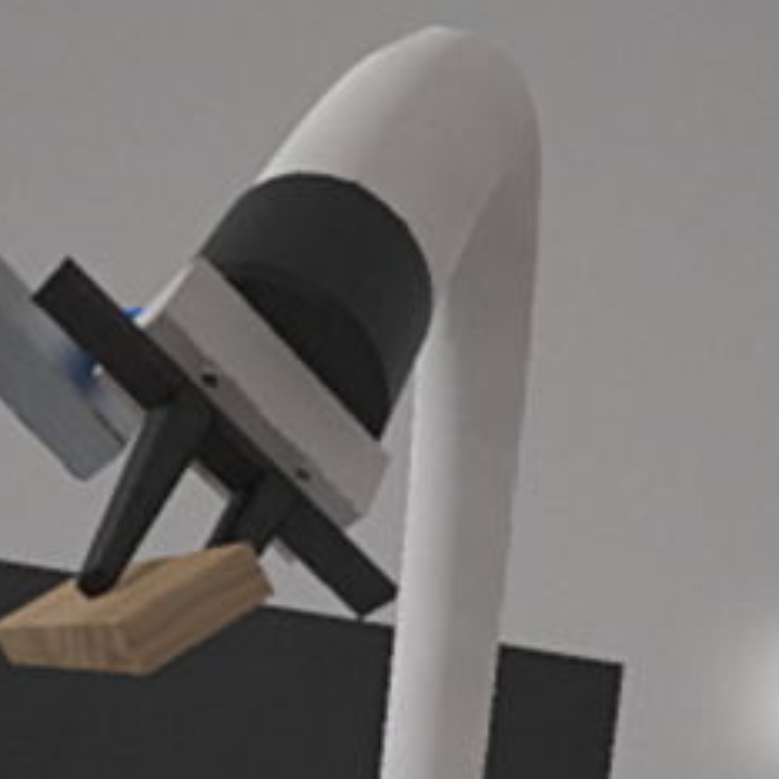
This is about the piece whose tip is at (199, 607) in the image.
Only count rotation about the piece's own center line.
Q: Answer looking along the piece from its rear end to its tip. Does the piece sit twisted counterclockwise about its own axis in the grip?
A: Yes
